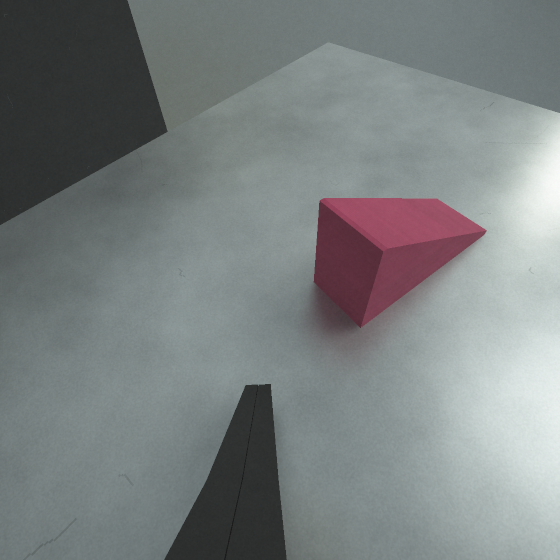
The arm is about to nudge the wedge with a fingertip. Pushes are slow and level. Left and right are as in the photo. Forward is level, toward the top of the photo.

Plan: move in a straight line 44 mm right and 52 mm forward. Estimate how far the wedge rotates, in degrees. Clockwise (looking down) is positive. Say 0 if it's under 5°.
0

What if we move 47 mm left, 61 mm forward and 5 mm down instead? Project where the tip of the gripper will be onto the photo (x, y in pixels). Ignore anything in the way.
[161, 272]

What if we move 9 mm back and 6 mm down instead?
[260, 438]
